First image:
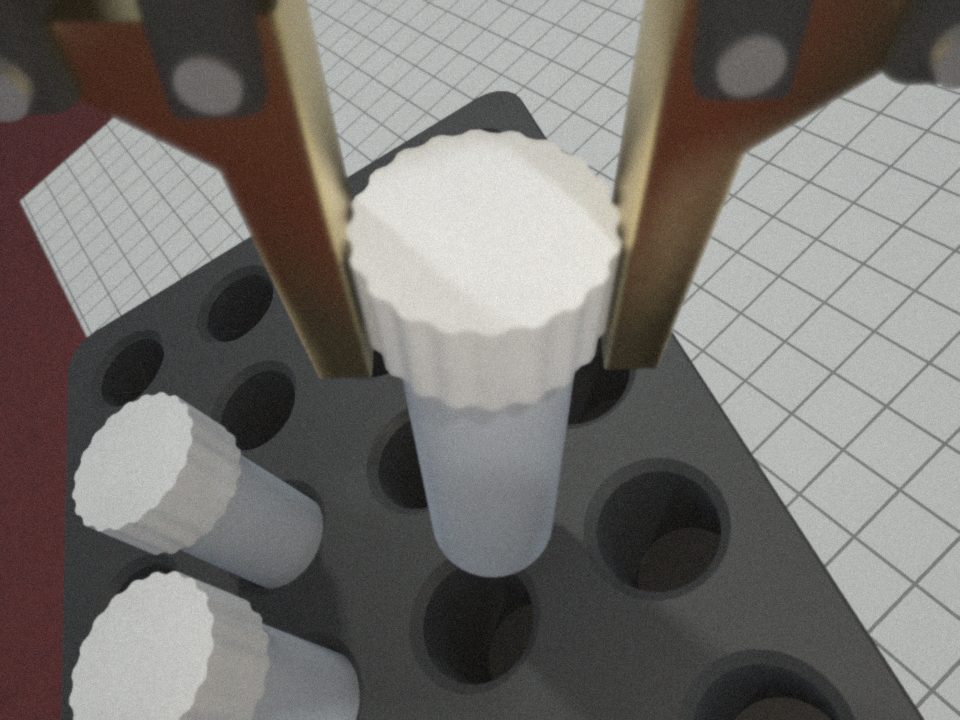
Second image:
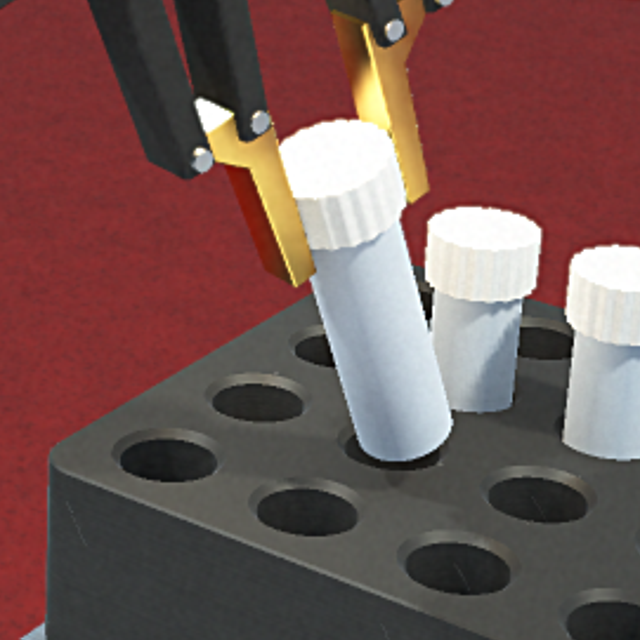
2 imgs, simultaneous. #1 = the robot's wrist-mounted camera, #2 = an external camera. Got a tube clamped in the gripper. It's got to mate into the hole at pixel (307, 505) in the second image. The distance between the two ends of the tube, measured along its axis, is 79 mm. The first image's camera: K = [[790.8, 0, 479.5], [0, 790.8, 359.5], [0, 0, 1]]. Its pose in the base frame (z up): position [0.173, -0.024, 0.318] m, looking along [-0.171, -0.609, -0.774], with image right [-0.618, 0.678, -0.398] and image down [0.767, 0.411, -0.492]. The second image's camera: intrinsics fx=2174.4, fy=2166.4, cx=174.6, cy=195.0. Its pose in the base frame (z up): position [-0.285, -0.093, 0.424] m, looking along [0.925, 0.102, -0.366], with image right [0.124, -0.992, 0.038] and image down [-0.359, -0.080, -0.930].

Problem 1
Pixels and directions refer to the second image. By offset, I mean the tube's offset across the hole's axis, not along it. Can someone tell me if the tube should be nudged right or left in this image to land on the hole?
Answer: It should be nudged left.
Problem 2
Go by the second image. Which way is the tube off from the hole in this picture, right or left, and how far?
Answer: Right, 21.1 mm
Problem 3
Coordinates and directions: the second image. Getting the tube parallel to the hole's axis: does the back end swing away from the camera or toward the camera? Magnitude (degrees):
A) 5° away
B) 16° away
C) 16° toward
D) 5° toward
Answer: B
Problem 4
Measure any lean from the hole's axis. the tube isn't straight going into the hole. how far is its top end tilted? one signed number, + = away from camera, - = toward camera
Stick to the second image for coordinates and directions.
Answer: -16°
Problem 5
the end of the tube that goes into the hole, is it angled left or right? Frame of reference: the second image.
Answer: right
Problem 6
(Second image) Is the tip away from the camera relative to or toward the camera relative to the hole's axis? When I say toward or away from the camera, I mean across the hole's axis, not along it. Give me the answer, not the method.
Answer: away
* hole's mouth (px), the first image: [654, 526]
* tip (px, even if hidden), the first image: [492, 519]
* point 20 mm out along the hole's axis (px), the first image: [626, 486]
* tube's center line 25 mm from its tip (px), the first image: [490, 460]
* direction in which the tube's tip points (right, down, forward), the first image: [0.03, 0.55, 0.84]
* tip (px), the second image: [405, 431]
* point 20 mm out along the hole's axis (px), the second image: [313, 427]
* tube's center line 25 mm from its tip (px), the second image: [382, 350]
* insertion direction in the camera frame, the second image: [-0.04, 0.93, 0.37]
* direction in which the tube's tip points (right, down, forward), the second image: [0.26, 0.79, 0.55]
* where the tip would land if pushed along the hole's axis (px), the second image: [401, 477]
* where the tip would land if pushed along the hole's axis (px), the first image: [516, 540]
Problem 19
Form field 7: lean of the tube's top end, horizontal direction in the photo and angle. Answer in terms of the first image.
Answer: Right, 22°
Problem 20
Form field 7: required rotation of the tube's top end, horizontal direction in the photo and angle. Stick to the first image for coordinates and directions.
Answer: Left, 22°
